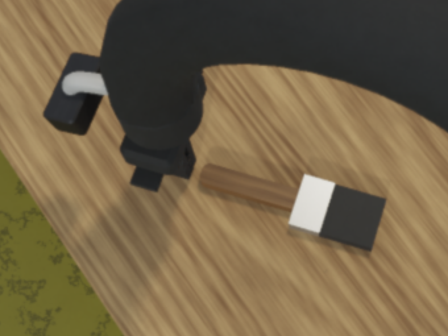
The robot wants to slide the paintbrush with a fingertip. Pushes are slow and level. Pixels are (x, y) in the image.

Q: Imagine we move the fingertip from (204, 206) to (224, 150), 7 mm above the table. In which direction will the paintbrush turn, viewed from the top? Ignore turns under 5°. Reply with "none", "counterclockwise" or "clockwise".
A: clockwise
